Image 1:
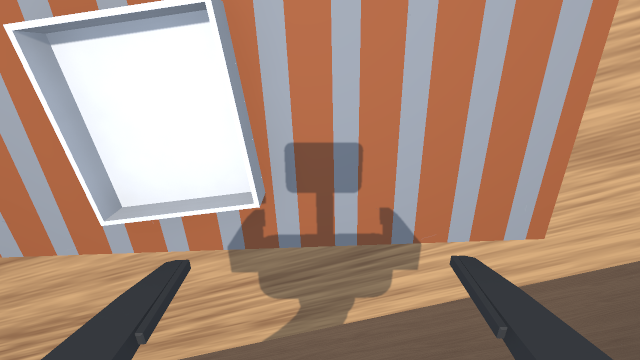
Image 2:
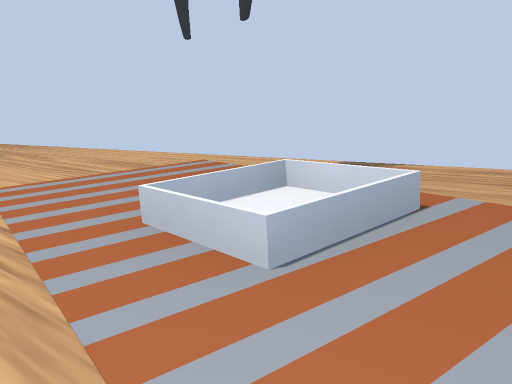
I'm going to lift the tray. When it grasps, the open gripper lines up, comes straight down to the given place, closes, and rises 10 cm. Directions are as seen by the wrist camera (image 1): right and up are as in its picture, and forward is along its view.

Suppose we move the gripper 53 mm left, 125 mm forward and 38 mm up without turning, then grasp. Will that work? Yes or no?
Yes

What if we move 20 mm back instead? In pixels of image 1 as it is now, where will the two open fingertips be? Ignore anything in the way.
(161, 282) and (478, 277)

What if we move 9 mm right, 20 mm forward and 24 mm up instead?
(230, 198) and (450, 195)

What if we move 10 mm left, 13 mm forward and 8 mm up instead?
(181, 236) and (412, 233)

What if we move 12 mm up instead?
(190, 232) and (449, 229)

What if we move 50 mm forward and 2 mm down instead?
(230, 240) and (410, 238)

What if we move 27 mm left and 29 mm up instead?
(120, 188) and (379, 184)

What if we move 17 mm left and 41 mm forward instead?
(193, 241) and (382, 238)

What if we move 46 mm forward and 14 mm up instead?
(228, 213) and (412, 210)
